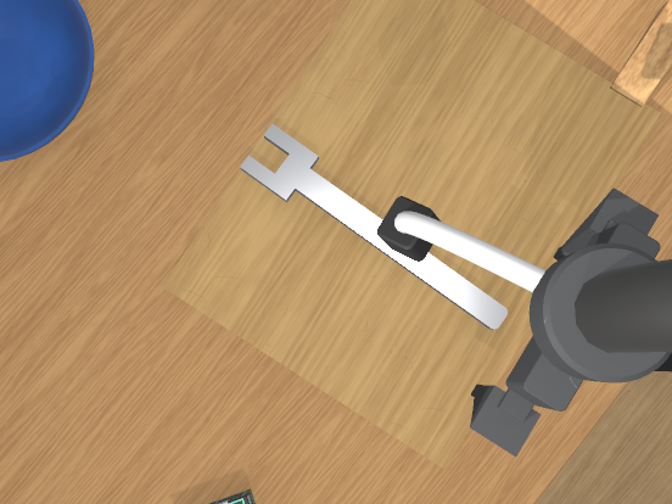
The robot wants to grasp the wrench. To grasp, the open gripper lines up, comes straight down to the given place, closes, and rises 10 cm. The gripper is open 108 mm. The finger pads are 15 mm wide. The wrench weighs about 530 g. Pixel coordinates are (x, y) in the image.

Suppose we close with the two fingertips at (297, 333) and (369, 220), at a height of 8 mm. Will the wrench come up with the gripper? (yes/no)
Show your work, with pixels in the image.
Way in: a finger hits the wrench at (362, 214).
Answer: no
